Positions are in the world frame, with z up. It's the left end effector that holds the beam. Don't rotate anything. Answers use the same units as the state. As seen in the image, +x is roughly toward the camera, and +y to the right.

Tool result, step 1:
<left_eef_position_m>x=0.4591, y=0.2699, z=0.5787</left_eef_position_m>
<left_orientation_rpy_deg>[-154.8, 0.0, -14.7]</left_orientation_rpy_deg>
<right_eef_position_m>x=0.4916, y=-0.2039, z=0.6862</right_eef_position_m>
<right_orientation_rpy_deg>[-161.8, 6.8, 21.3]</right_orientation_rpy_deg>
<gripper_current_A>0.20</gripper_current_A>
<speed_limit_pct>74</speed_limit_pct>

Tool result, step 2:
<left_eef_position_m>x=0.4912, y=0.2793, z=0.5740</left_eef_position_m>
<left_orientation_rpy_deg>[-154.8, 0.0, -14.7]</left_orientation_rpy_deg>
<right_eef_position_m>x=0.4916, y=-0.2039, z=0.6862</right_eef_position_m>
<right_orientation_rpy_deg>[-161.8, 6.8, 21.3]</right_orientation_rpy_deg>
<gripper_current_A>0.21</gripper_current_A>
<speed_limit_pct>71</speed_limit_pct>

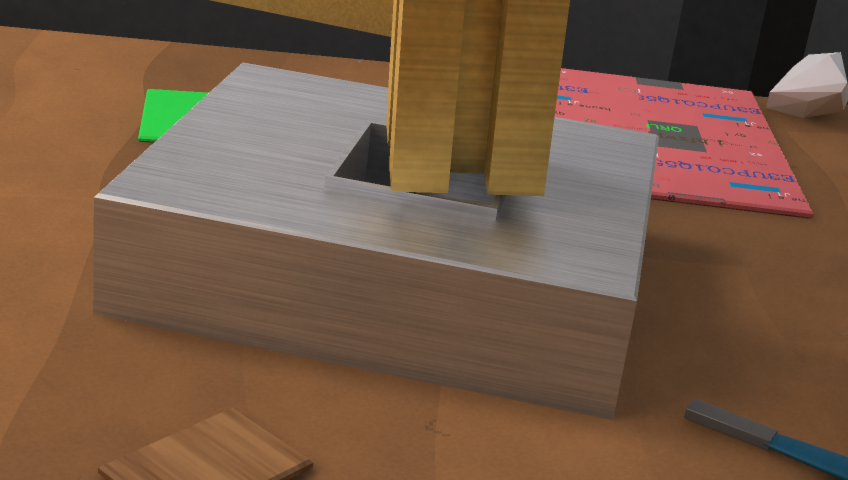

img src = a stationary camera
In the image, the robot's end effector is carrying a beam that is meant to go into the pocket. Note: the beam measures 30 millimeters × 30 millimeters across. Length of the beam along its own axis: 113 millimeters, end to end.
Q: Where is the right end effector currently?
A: x=0.4916, y=-0.2039, z=0.6862
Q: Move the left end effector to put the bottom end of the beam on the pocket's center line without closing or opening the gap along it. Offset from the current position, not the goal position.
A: x=-0.0019, y=-0.0066, z=0.0000
